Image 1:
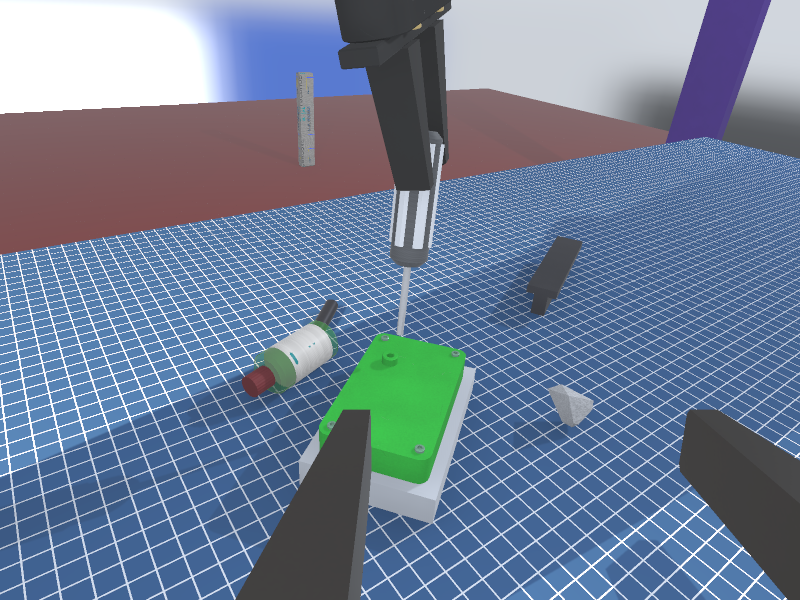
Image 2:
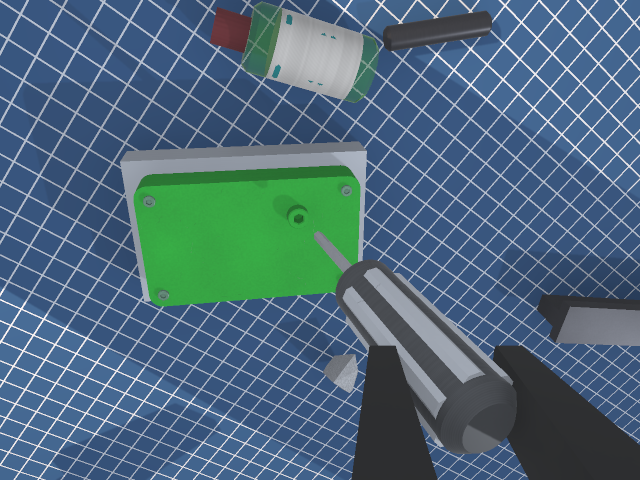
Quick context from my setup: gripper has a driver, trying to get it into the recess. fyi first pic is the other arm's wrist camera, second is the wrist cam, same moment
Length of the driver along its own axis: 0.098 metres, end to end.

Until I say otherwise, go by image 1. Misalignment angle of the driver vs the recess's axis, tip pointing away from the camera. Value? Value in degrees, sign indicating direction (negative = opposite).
-11
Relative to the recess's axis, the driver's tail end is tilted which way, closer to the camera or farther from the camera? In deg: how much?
11° farther
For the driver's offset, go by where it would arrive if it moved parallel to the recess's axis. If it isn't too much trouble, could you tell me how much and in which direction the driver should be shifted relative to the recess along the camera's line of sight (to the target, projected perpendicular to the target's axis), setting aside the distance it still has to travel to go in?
4.8 mm toward the camera
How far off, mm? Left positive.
-4.1 mm
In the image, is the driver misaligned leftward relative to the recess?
No
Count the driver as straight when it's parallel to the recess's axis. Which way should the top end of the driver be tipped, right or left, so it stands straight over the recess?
It should be tipped left.
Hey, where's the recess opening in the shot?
[390, 354]
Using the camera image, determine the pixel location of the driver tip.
[399, 334]
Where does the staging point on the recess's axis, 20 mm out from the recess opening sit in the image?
[392, 321]
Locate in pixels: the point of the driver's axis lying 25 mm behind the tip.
[405, 287]
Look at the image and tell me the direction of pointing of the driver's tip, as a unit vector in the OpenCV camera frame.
[-0.11, 0.94, 0.32]
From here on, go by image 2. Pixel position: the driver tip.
[317, 235]
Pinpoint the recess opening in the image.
[298, 219]
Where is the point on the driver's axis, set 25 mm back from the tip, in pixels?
[344, 265]
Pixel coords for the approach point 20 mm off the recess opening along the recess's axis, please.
[305, 242]
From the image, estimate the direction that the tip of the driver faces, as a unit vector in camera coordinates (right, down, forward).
[-0.35, -0.39, 0.85]
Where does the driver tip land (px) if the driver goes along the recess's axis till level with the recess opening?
[314, 224]
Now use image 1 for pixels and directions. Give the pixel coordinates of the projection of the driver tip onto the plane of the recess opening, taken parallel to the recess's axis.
[398, 350]
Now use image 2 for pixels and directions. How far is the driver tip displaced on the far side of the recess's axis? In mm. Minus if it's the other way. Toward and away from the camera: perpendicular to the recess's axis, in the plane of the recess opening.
4.1
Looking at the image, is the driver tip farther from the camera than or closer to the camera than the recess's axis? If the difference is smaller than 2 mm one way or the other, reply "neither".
Farther
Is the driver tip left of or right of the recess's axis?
Right
